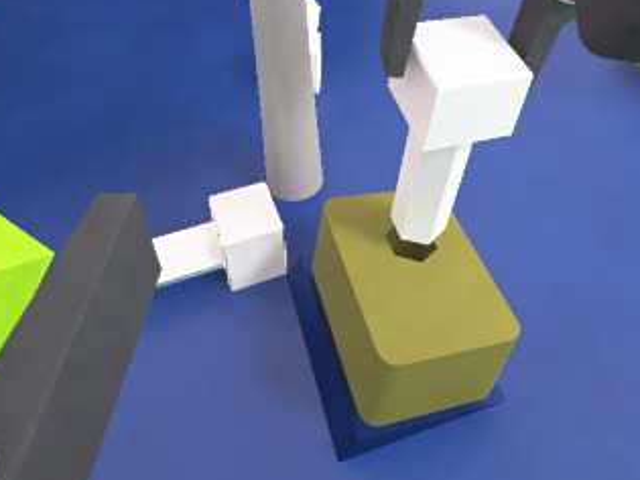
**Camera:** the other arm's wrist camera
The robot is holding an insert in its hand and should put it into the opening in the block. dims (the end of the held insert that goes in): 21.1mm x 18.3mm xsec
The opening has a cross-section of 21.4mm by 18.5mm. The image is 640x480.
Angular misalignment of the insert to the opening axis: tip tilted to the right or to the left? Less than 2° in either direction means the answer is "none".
none
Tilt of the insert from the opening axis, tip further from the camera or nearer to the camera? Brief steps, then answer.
If it were straight, the insert would be seen about 47° from end-on
It's seen about 38° from end-on
Its rear end leans 47 - 38 = 9° nearer to the camera, so its tip points further from the camera
=> further
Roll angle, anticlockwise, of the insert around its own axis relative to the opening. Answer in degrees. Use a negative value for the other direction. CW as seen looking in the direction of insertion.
+1
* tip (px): (417, 221)
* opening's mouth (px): (411, 241)
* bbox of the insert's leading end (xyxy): [391, 201, 443, 244]
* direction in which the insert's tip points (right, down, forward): [-0.12, 0.74, 0.67]
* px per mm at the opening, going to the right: 2.6
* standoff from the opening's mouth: 9.9 mm
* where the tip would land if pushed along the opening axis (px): (412, 240)
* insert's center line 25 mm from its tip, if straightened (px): (433, 171)
